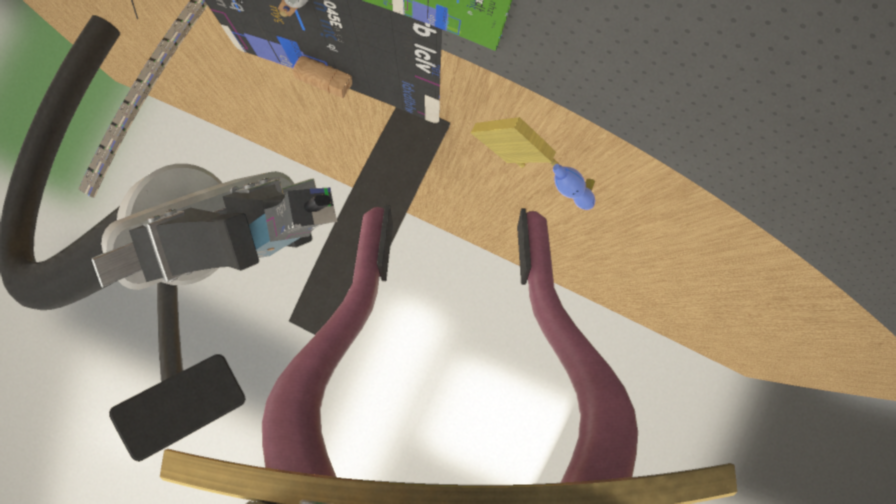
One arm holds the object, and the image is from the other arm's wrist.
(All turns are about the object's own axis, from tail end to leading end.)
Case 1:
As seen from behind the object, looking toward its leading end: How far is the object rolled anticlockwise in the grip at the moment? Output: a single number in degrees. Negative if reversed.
12
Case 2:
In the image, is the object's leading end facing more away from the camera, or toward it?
toward
